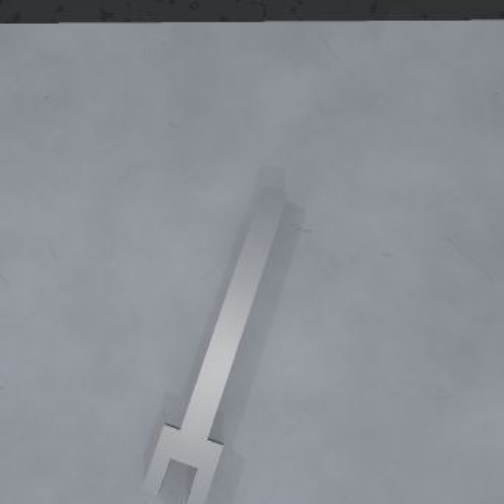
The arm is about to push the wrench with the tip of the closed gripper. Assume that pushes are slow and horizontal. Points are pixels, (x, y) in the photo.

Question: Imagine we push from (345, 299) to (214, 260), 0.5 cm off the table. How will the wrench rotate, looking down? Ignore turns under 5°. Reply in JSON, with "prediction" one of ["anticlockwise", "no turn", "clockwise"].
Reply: {"prediction": "anticlockwise"}

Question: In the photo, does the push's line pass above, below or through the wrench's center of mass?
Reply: Above it

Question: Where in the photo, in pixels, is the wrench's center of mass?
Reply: (222, 350)

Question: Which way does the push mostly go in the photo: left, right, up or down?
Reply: left
